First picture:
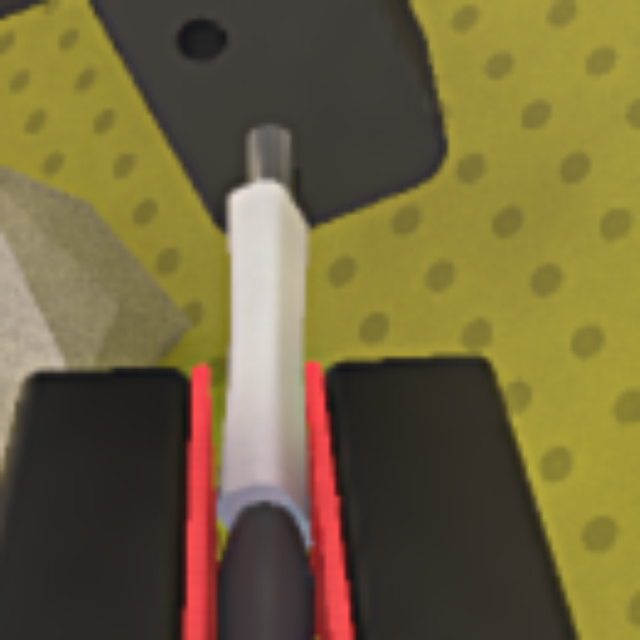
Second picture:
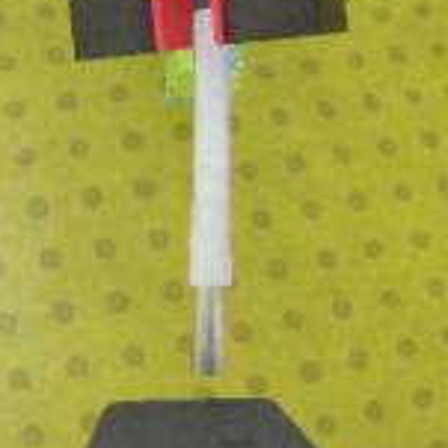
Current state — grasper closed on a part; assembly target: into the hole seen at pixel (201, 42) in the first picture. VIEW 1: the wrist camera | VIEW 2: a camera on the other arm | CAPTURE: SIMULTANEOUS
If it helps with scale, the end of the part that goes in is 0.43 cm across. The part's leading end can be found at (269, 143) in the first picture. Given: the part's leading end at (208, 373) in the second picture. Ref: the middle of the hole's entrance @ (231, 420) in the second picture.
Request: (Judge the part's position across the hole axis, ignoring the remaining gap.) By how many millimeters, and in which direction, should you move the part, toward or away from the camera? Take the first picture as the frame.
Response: 8.0 mm toward the camera
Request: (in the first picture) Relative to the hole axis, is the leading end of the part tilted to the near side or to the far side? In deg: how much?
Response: Near side, 2 degrees
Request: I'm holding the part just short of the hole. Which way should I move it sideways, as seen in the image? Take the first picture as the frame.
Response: Left.
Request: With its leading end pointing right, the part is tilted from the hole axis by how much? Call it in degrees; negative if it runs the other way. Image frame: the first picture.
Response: +2
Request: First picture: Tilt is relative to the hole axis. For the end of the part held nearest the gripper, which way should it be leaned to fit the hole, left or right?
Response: right
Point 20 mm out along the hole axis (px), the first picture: (198, 158)
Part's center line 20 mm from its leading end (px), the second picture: (210, 223)
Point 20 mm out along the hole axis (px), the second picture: (227, 259)
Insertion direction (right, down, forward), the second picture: [0.02, 1.00, -0.05]
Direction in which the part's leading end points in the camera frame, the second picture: [-0.01, 1.00, -0.07]
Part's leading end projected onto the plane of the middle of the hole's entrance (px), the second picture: (208, 410)
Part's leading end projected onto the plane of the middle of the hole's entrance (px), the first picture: (268, 115)
